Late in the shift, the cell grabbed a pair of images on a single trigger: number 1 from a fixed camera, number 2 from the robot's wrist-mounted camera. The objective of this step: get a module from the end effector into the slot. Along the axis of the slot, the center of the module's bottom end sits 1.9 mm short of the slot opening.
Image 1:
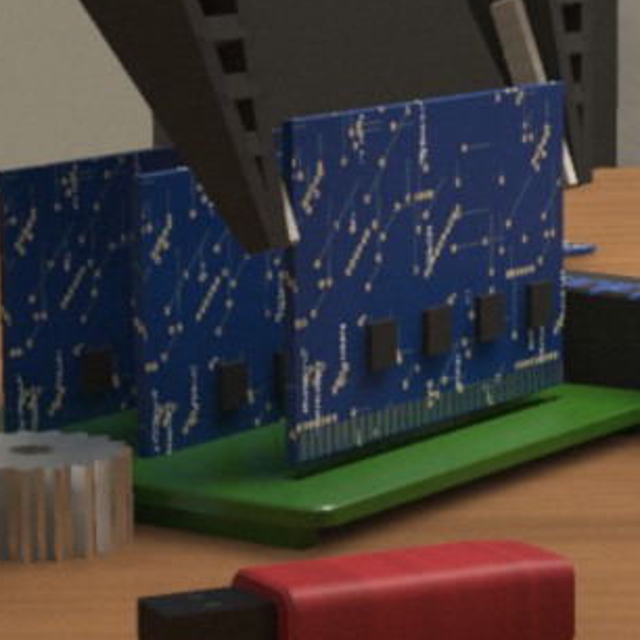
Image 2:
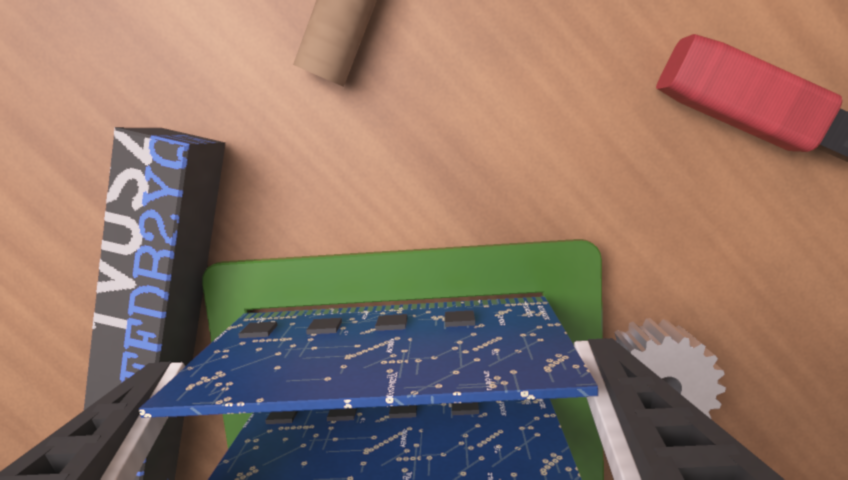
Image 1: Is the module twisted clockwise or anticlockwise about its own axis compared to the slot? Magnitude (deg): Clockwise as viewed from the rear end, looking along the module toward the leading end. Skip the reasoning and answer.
0°
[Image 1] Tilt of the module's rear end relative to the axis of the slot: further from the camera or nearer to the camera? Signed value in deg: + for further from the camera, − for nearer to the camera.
0
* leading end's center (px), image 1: (433,421)
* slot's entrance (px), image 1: (433,434)
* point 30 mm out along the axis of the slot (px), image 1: (432,221)
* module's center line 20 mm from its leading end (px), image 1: (432,279)
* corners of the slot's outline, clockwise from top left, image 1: (289,476), (548,395), (561,397), (302,478)
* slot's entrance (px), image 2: (393,305)
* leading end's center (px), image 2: (392,308)
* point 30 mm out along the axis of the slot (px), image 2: (377,357)
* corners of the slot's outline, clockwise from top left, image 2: (250,309), (538,293), (539,301), (251,317)
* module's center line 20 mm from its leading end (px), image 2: (382,340)
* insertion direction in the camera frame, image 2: [0.04, -0.20, 0.98]
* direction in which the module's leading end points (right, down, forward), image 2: [0.04, -0.19, 0.98]
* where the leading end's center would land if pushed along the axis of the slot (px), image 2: (393,305)
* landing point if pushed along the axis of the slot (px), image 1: (433,434)
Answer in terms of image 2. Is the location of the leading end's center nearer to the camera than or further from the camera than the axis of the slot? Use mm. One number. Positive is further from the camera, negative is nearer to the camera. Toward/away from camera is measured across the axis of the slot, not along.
0.0
